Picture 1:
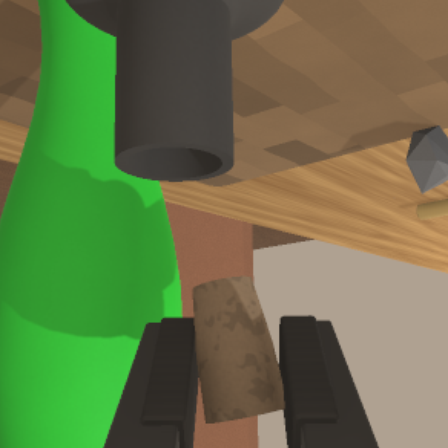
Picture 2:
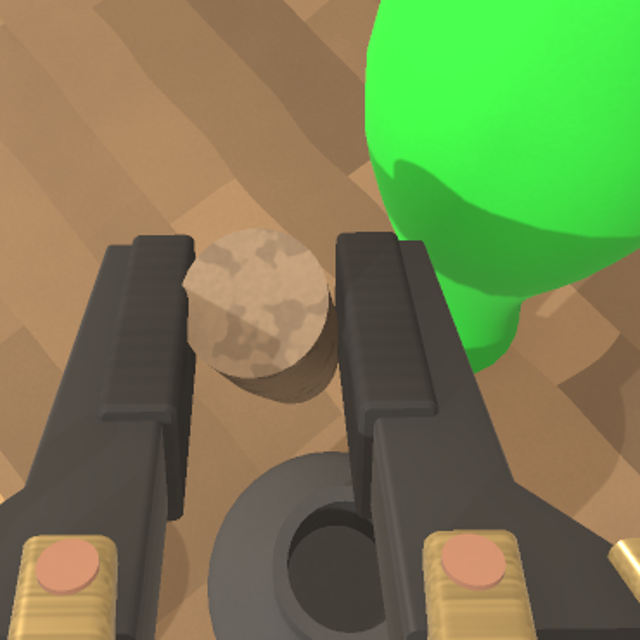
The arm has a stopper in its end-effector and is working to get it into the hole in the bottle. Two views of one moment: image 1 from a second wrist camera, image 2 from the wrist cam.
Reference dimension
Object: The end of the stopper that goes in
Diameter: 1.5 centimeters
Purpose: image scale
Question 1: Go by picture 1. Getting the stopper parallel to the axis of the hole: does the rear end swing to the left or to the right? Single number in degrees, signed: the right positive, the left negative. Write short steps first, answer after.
Tip at [222, 284]
20 mm back along its center line: [241, 385]
If it were straight, that would be at [224, 387]
The difference has a component of 17.2 px to the right
At about 5.23 px/mm, that's 17.2 / 5.23 = 3.3 mm
Its rear end leans asin(3.3 / 20) = 9° that way, so its tip points to the left
Final answer: -9
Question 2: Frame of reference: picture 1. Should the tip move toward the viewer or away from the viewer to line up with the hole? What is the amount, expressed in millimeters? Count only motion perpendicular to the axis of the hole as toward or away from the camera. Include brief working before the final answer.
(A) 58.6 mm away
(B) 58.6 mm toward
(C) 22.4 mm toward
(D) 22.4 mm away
Tip at [222, 284], hole at [174, 164]
Gap along the axis ≈ 17.3 mm
Pushed straight in, it lands at [220, 199]
Its miss has a component of 35.6 px away from the viewer
Scale that way ≈ 1.59 px/mm
Offset = 35.6 / 1.59 = 22.4 mm
Final answer: C
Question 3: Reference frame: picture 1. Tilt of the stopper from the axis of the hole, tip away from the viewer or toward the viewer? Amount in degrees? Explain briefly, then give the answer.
If it were straight, the stopper would be seen about 83° from end-on
It's seen about 80° from end-on
Its rear end leans 83 - 80 = 3° toward the viewer, so its tip points away from the viewer
Final answer: 3° away
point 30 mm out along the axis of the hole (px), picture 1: [175, 347]
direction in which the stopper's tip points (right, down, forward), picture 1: [-0.19, -0.96, 0.23]
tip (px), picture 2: [291, 355]
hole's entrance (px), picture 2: [347, 565]
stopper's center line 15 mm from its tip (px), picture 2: [270, 325]
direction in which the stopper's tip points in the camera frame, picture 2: [0.19, 0.43, 0.88]
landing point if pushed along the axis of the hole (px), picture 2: [290, 389]
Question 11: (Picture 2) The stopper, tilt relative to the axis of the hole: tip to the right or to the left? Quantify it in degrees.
10° right
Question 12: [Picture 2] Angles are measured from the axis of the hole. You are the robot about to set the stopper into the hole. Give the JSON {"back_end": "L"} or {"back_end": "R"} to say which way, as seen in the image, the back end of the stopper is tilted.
{"back_end": "L"}
